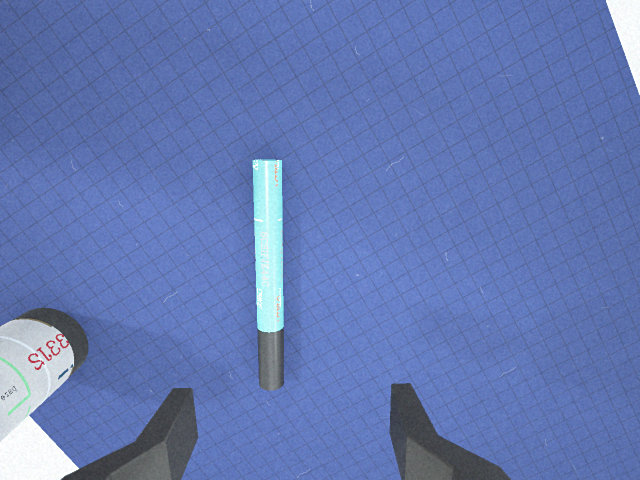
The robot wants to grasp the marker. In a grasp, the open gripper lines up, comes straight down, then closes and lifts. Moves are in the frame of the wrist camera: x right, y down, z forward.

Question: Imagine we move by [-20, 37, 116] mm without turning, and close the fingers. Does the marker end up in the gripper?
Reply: Yes.

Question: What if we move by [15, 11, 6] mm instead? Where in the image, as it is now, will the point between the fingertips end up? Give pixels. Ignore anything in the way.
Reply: [335, 433]

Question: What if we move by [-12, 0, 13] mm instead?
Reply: [262, 395]

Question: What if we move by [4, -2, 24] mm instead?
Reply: [307, 380]

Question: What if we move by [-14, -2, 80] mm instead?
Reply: [277, 340]

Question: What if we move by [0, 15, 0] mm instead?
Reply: [292, 455]

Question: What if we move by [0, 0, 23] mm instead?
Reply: [297, 386]

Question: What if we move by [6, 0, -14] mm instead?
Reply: [310, 433]

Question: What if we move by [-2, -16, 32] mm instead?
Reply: [293, 339]
